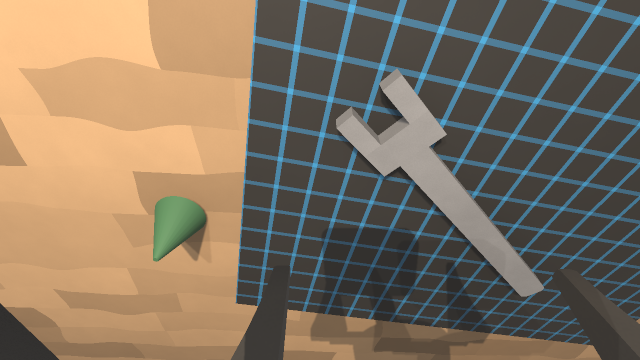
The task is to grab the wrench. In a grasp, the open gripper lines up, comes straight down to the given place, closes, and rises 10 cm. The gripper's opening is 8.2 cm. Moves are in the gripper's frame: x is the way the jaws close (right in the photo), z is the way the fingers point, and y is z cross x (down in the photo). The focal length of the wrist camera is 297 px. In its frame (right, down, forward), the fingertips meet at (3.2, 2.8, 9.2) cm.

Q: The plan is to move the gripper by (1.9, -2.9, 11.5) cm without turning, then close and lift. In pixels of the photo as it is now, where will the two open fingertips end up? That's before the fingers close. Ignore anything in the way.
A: (339, 67) and (485, 69)

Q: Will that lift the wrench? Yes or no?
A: No

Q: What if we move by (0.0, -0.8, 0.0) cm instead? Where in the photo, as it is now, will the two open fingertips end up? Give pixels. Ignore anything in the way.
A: (289, 252) and (567, 256)

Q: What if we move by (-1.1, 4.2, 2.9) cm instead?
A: (277, 273) and (450, 275)

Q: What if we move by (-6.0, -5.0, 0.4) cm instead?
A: (8, 108) and (380, 113)
